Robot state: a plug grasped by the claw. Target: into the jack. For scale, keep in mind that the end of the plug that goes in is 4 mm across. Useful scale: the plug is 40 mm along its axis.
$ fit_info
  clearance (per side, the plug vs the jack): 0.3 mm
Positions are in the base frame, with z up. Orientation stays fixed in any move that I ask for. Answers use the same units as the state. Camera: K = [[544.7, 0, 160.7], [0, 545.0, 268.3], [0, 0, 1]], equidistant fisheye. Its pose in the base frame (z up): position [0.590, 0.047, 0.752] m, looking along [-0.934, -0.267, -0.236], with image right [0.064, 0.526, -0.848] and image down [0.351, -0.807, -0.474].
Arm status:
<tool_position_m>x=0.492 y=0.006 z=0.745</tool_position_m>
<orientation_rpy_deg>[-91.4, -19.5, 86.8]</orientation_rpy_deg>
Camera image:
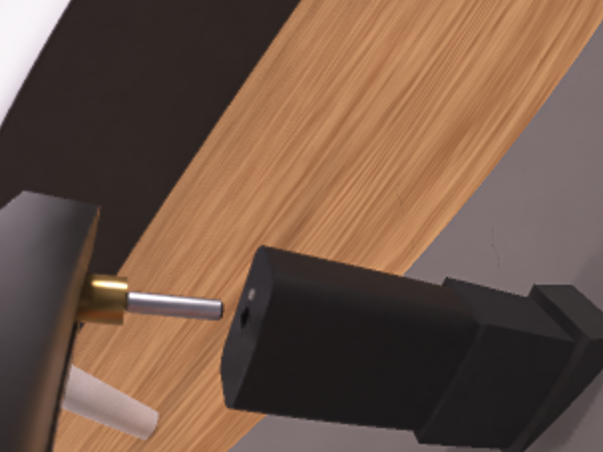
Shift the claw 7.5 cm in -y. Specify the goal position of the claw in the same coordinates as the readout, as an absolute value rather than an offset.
x=0.492 y=-0.069 z=0.745
